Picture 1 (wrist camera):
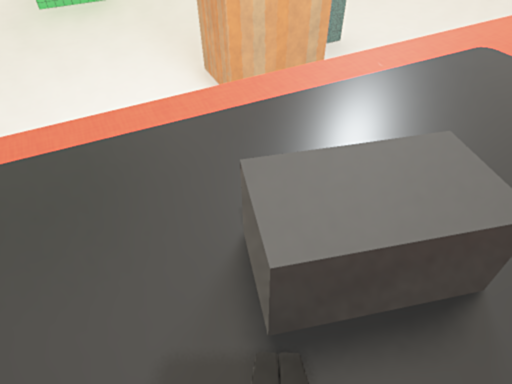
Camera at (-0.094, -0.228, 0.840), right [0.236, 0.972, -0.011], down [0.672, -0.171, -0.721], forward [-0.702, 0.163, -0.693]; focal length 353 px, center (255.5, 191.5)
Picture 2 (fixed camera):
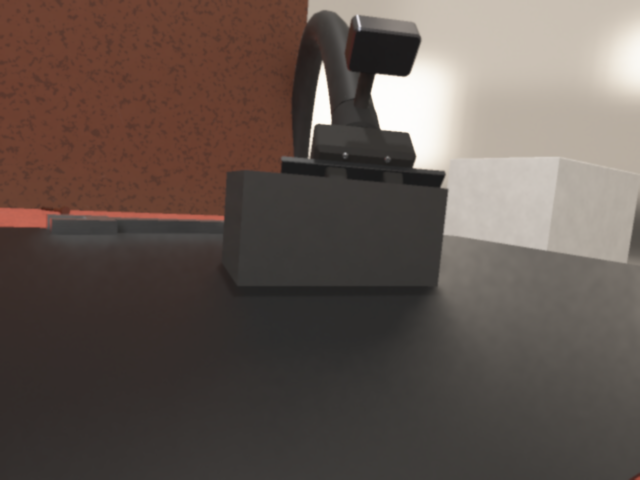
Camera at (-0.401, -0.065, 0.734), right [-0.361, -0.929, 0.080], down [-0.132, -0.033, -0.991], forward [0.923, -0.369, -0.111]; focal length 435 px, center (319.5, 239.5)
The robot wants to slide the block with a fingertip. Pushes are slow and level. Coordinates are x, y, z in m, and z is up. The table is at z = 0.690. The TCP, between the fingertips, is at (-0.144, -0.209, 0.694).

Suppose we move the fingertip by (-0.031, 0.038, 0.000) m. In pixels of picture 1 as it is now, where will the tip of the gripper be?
(337, 277)

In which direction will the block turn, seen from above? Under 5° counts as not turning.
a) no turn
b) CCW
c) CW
c

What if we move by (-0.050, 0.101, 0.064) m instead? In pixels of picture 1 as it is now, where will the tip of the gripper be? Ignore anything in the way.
(483, 121)

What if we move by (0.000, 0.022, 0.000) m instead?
(329, 351)
